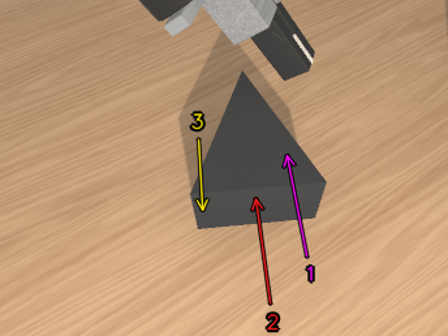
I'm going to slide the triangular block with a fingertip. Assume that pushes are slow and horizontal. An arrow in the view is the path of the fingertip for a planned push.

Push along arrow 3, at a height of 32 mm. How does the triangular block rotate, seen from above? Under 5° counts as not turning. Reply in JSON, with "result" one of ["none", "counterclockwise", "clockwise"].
{"result": "counterclockwise"}
